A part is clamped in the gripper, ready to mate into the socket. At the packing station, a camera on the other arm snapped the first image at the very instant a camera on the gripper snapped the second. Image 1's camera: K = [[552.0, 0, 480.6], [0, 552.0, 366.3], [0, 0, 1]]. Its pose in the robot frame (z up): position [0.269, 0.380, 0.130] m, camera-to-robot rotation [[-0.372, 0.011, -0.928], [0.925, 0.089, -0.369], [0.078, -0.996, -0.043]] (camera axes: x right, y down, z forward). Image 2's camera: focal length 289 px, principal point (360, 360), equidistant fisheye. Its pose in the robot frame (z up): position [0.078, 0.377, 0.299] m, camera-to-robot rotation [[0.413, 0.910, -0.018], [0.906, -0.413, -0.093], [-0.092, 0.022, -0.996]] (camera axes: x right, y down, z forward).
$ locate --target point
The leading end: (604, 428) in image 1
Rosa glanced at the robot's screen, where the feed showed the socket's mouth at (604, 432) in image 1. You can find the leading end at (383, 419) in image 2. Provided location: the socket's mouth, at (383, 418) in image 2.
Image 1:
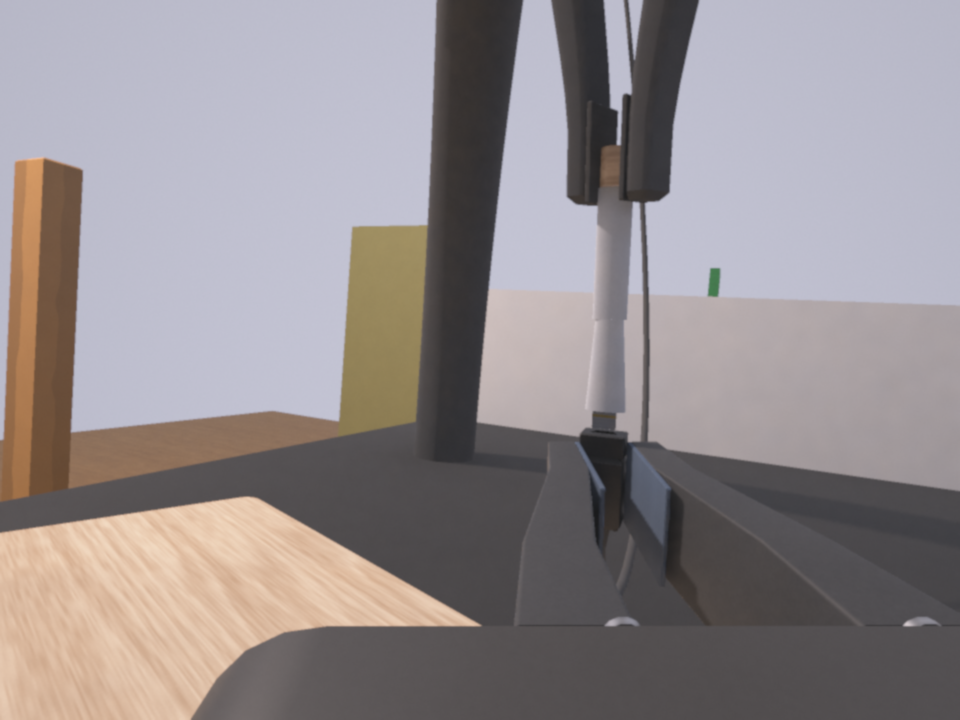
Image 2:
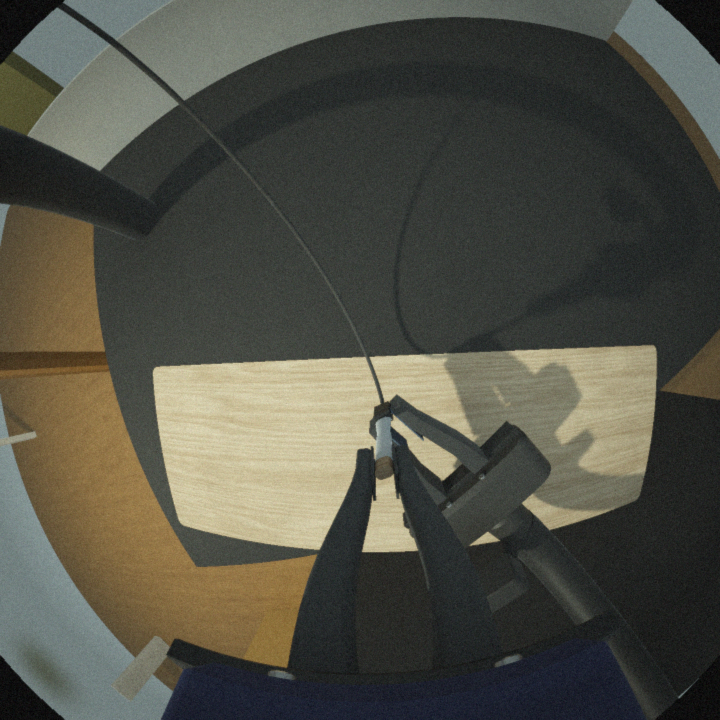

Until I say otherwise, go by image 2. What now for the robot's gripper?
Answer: It's lined up and straight, so push it straight in.
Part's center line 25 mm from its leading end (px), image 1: (608, 336)
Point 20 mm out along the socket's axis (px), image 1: (607, 359)
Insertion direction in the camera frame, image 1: [-0.02, 0.99, 0.12]
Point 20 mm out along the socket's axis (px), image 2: (383, 429)
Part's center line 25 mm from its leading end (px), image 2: (383, 432)
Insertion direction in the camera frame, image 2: [0.07, -0.12, 0.99]
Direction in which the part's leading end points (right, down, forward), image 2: [0.07, -0.12, 0.99]
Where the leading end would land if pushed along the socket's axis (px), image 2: (383, 418)
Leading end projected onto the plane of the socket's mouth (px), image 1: (604, 432)
